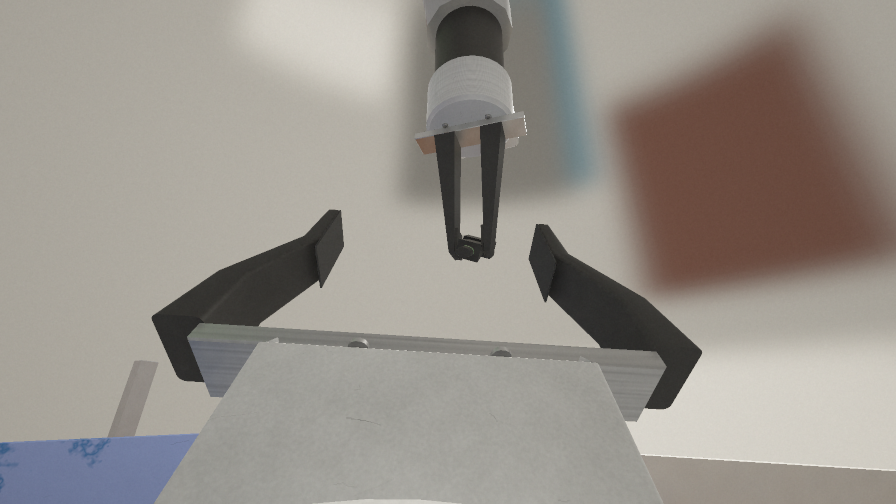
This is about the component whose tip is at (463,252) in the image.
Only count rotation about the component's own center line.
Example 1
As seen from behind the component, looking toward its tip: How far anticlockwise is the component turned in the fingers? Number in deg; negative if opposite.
+21
